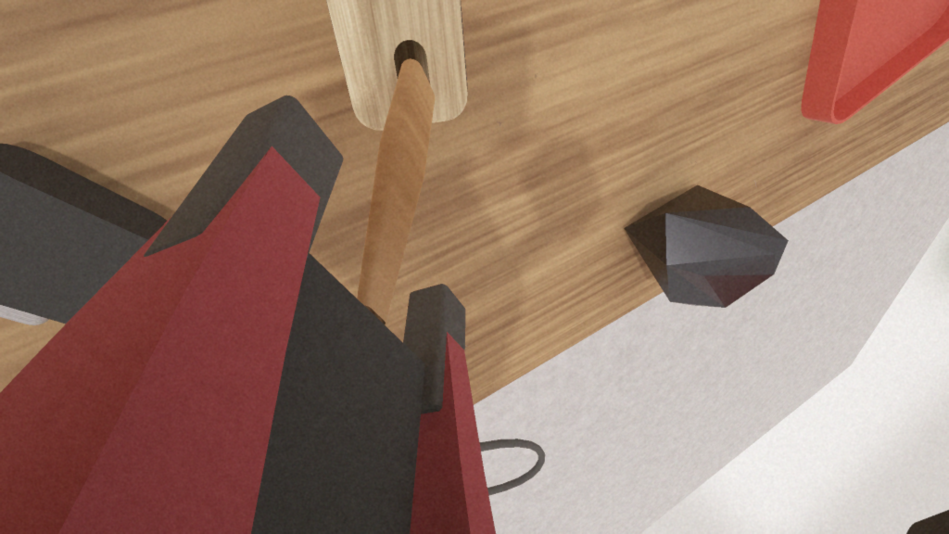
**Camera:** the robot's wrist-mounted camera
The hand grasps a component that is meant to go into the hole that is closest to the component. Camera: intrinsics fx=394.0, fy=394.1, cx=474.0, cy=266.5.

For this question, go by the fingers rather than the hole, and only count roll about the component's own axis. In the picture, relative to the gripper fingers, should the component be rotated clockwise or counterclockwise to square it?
It should be rotated counterclockwise.

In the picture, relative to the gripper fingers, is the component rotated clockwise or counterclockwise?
It's rotated clockwise.

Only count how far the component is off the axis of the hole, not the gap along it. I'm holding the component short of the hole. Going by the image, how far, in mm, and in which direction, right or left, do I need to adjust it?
1.7 mm, left

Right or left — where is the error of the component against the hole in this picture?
Right

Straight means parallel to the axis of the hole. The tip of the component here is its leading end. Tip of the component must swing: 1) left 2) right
1

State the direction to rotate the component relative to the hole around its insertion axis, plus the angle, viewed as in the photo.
clockwise, 18°

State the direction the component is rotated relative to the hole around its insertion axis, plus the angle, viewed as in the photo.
counterclockwise, 18°

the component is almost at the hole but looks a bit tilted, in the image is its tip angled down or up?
its tip is angled up.
